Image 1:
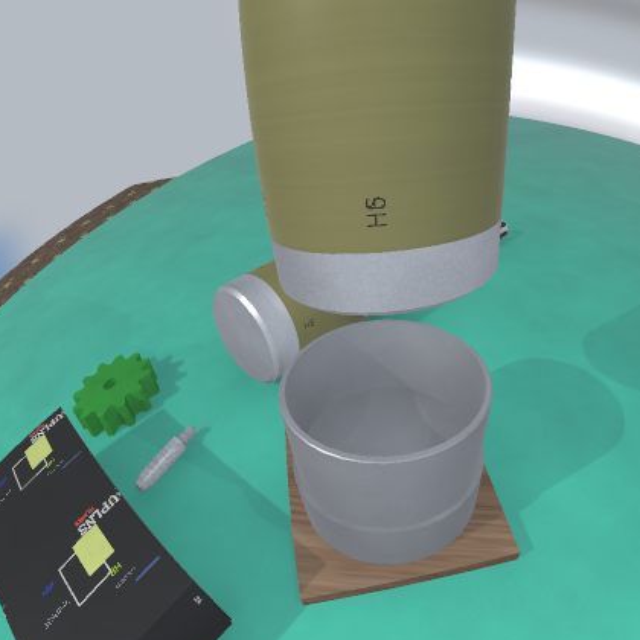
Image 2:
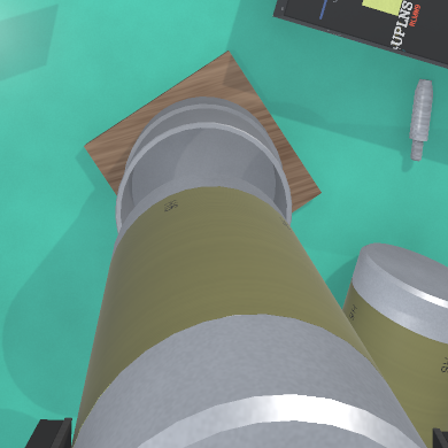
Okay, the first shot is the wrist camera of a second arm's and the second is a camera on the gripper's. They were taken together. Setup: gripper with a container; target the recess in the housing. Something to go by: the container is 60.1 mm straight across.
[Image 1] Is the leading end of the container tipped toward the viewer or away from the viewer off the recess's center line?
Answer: toward
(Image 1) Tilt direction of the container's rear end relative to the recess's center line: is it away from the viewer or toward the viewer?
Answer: away
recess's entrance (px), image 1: (385, 377)
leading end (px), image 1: (388, 264)
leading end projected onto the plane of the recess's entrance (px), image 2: (204, 218)
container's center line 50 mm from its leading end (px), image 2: (220, 355)
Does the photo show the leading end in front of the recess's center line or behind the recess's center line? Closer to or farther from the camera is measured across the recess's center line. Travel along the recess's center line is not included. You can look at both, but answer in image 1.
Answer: behind
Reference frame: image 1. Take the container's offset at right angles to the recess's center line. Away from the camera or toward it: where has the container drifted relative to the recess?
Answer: Away from it
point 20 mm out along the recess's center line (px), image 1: (383, 327)
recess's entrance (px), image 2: (204, 210)
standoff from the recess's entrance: 39.6 mm
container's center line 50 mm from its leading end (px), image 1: (379, 85)
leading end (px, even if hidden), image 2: (204, 262)
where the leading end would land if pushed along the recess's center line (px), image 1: (389, 372)
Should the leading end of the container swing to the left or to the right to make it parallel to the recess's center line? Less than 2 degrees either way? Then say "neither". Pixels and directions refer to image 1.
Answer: left
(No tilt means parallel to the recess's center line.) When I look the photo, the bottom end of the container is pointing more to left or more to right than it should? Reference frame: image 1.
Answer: right
